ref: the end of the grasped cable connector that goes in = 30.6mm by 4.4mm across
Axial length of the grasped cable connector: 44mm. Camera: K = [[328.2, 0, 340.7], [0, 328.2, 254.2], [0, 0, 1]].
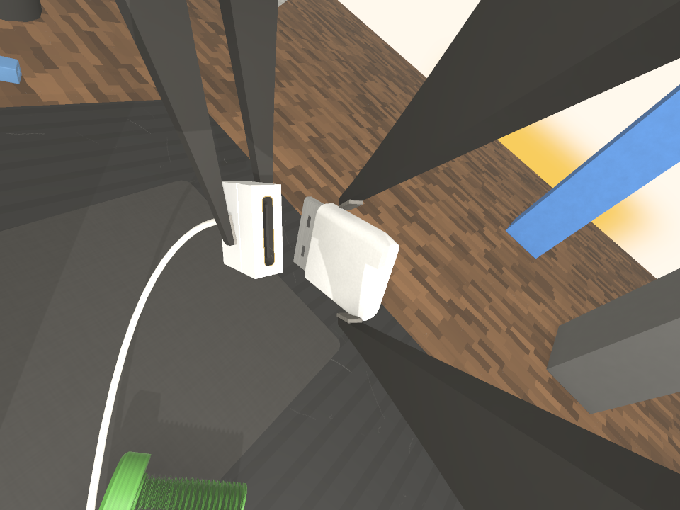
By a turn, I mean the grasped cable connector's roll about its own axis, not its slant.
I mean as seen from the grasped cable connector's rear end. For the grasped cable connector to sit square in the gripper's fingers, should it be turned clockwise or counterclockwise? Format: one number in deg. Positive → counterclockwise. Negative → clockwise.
-13
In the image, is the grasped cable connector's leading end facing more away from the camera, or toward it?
away
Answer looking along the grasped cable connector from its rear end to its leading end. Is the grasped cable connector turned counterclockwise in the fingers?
yes
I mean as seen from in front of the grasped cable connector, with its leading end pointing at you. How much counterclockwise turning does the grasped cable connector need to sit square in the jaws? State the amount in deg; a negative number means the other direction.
+13
